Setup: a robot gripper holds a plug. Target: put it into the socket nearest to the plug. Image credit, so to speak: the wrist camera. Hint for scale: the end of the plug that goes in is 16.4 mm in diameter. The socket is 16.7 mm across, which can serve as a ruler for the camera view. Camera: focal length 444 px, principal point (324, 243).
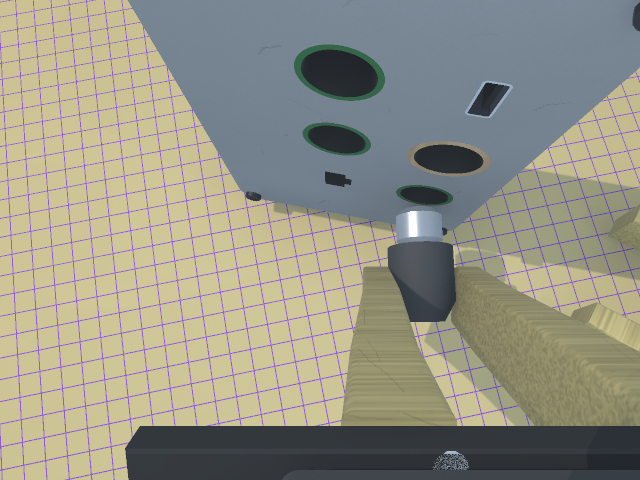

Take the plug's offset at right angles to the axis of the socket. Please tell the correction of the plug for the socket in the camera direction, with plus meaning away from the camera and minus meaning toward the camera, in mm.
-9 mm
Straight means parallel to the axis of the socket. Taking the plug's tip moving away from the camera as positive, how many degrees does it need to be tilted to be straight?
2°
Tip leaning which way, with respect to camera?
Toward the camera.
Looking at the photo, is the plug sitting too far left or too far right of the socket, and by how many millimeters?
Too far left, 1 mm
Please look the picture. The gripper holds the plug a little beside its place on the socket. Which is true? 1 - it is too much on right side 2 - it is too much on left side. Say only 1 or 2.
2
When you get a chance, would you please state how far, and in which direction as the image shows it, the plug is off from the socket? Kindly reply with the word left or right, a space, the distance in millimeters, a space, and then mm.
left 1 mm
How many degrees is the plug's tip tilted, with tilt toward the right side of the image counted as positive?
-11°
